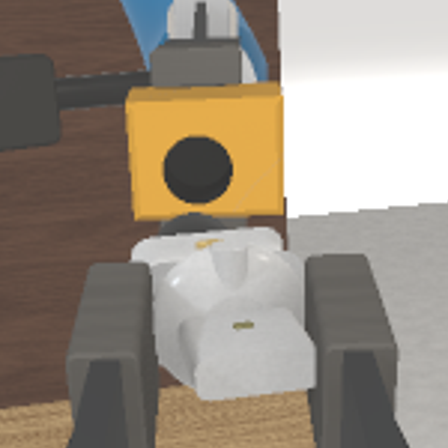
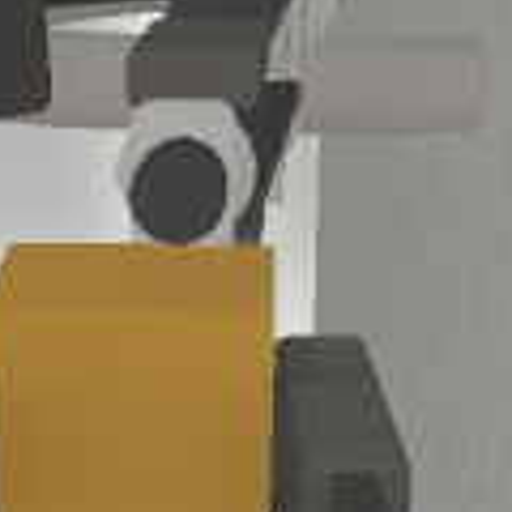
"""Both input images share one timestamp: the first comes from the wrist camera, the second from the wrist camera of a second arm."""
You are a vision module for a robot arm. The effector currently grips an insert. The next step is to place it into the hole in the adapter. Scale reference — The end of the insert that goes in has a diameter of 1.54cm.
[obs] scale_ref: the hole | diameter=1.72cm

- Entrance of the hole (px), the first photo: (197, 170)
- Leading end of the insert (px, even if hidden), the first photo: (192, 251)
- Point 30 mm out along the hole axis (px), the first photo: (195, 206)
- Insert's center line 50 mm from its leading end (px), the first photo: (252, 362)
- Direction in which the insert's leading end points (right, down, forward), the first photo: [-0.18, -0.40, 0.90]
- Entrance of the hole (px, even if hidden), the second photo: (162, 374)
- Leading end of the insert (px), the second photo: (177, 196)
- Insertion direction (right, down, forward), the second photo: [-0.11, 0.48, -0.87]
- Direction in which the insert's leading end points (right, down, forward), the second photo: [-0.11, 0.31, -0.94]
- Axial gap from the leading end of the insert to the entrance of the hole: 65.6 mm
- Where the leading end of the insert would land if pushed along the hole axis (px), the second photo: (145, 375)
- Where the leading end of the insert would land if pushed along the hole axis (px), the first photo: (197, 162)

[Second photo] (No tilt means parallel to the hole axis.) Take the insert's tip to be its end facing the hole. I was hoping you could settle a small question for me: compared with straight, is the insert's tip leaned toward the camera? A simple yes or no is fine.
Yes

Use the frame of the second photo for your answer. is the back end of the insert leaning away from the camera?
yes
